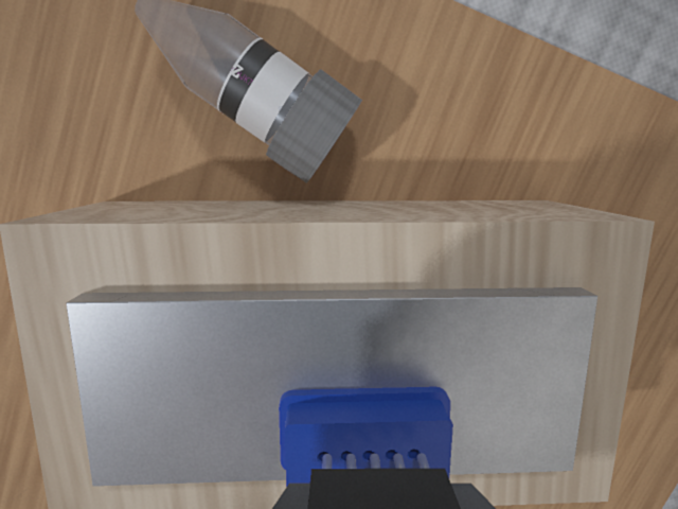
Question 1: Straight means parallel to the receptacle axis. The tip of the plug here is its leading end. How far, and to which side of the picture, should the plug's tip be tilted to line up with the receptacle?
2° to the left

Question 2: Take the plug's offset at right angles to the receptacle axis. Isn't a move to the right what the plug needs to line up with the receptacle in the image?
No

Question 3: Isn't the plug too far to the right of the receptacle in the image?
Yes

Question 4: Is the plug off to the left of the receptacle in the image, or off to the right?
It's off to the right.

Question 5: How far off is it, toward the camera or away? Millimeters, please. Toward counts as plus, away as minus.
+2.1 mm

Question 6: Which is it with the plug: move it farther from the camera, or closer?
Move it farther from the camera, 2.1 mm.

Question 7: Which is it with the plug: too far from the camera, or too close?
Too close to the camera, 2.1 mm.

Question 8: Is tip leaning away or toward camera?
away

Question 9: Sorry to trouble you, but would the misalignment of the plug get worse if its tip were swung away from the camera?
Yes
